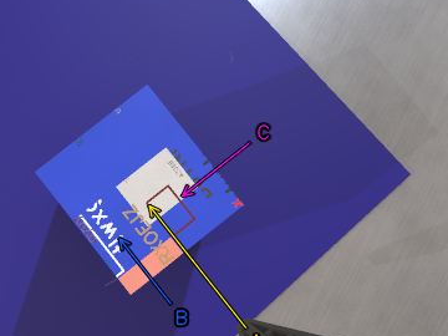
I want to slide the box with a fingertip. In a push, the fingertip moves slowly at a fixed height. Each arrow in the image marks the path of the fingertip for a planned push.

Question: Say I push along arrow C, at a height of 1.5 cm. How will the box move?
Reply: It slides, and turns clockwise by about 10° (seen from above).
